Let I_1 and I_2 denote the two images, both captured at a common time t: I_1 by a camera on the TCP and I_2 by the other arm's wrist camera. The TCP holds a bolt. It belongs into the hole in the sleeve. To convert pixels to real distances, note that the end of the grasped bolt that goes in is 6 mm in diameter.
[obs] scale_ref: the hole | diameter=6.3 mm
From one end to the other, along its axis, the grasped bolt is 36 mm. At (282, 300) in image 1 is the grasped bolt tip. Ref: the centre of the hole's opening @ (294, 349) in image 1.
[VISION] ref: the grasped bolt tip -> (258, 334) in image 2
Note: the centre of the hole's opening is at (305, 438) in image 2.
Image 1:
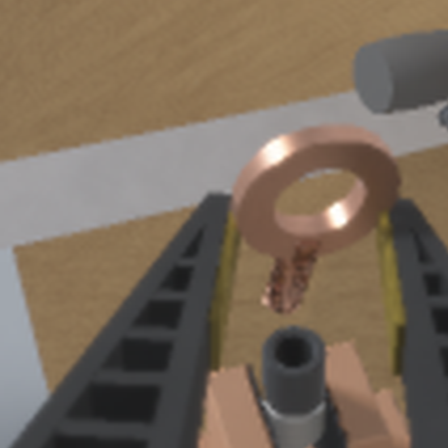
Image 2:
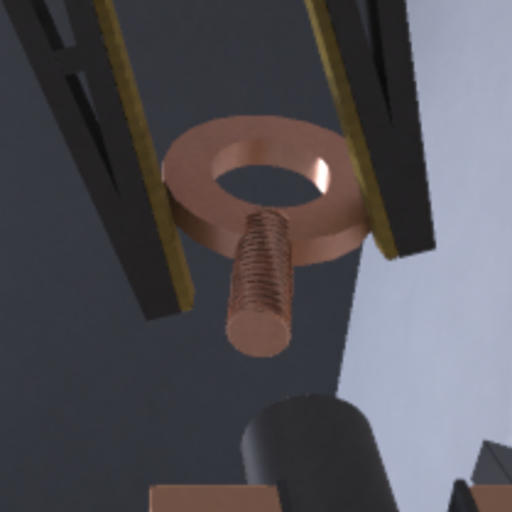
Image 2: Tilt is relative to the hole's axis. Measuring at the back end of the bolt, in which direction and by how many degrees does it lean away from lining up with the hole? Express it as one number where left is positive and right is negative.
-12°

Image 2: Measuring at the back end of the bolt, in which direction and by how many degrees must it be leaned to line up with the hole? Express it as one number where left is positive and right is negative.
+12°

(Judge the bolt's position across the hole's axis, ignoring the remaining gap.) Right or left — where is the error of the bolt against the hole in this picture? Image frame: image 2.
Left
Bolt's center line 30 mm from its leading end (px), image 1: (326, 162)
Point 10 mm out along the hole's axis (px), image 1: (294, 311)
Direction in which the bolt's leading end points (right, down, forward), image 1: [-0.25, 0.79, 0.56]
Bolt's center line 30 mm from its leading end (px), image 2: (271, 154)
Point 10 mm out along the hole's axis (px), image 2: (283, 349)
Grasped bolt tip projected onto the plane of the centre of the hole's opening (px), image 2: (282, 444)
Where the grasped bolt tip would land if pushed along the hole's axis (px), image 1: (282, 349)

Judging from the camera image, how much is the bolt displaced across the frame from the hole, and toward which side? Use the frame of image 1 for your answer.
1.9 mm toward the left

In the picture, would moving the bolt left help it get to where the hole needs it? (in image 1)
No
